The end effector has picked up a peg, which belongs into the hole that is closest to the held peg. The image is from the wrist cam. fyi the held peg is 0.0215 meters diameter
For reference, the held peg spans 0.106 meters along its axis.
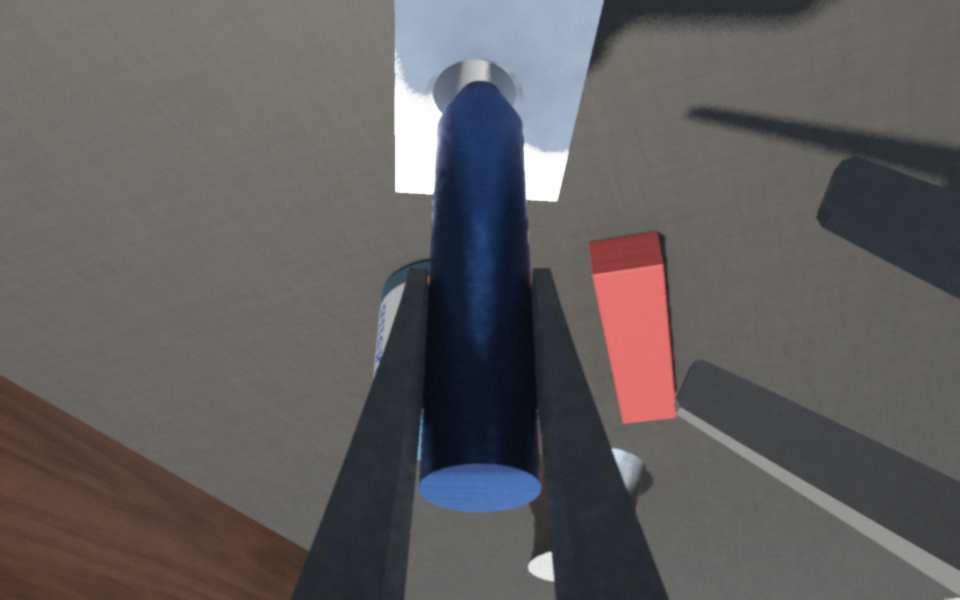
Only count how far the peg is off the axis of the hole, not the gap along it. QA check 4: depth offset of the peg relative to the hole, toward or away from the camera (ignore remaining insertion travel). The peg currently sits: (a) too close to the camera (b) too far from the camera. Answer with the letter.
a
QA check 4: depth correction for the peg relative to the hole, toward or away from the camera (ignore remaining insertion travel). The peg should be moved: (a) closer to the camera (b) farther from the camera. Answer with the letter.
b
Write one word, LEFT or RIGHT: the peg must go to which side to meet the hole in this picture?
LEFT
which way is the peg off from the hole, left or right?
right
